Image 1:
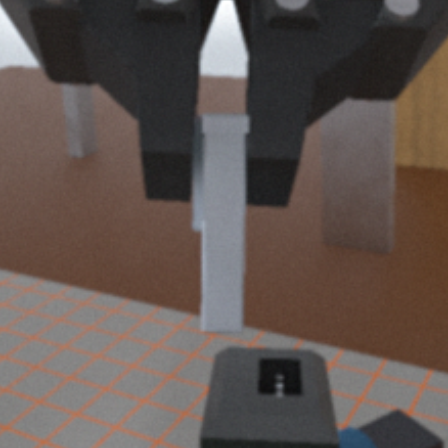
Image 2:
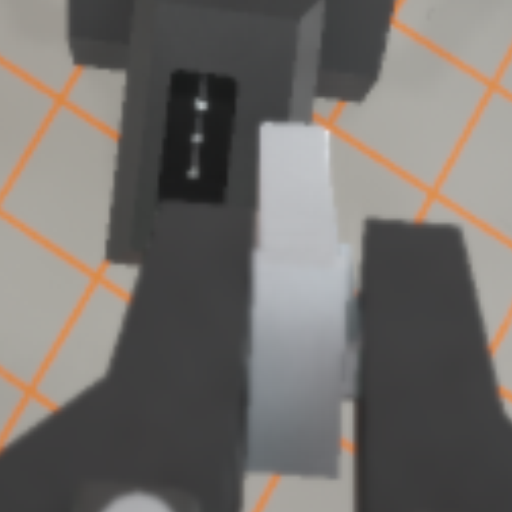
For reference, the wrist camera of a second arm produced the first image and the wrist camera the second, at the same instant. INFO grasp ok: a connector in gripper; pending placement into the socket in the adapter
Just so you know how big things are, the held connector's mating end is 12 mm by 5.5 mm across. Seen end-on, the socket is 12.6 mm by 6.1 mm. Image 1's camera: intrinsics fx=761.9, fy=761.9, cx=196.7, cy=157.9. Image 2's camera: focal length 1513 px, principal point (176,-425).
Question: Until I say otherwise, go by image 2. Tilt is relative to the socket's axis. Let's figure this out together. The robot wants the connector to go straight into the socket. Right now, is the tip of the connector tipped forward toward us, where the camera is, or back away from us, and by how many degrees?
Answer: Forward toward us, 2 degrees.
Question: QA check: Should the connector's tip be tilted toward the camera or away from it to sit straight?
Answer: The tip should be tilted 2° away from the camera.
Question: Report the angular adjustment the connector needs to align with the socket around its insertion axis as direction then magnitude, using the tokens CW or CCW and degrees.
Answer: CW 4
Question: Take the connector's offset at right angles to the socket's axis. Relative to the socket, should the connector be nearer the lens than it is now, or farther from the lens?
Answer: Nearer
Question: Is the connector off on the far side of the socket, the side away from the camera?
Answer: Yes
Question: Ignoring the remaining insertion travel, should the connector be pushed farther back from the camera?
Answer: No.
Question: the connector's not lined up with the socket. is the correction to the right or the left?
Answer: to the left
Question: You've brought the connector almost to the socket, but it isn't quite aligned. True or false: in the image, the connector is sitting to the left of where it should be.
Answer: False
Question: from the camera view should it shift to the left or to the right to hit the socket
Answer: to the left
